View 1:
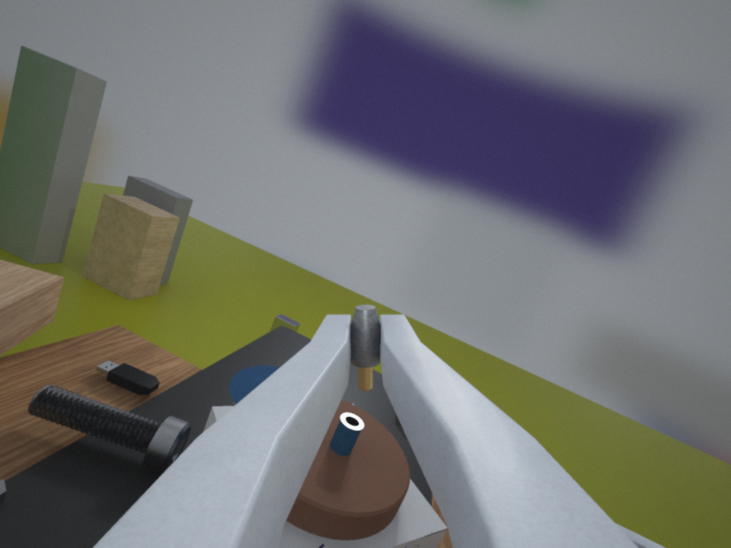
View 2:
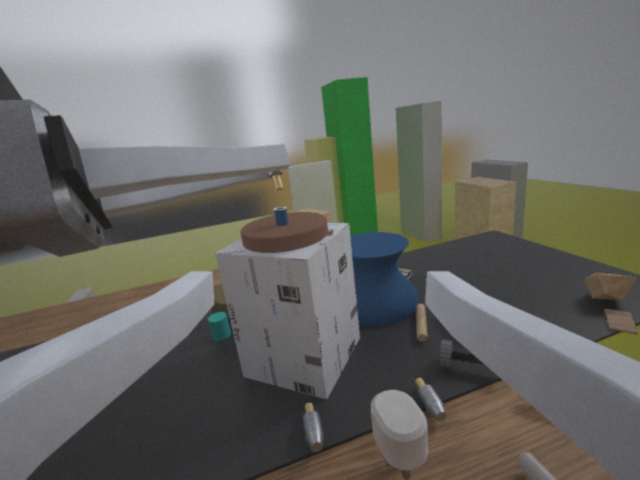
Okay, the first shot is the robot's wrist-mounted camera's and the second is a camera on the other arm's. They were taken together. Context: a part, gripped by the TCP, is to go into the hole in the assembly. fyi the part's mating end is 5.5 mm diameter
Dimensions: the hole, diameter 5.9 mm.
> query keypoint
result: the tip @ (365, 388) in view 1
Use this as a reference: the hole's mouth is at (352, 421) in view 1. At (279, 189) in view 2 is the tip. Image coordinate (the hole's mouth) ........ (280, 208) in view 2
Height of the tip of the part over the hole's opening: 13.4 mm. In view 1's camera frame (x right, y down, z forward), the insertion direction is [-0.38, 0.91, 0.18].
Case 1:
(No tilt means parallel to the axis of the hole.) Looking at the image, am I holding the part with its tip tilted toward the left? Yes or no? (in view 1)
No
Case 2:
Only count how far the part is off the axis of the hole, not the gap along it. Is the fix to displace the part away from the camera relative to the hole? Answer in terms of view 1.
No
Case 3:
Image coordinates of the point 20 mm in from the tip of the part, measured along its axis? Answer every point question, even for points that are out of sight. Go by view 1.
(365, 338)
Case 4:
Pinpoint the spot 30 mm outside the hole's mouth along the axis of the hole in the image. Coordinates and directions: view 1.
(382, 352)
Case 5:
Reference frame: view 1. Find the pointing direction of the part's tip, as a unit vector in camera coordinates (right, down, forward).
[0.00, 0.99, 0.17]
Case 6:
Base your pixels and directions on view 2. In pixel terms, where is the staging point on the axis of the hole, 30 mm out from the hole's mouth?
(273, 166)
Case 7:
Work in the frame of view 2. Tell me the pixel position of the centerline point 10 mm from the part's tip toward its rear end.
(275, 176)
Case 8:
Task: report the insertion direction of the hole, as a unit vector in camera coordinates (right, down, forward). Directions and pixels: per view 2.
[0.12, 0.94, 0.31]
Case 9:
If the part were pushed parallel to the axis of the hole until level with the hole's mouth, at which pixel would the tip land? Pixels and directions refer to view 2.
(282, 207)
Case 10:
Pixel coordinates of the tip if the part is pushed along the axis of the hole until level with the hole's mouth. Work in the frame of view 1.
(352, 418)
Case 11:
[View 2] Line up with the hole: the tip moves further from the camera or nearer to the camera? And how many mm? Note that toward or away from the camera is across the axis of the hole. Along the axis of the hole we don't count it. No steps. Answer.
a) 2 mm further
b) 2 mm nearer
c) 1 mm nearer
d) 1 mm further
c
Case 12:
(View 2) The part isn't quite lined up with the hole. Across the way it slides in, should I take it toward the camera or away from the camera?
toward
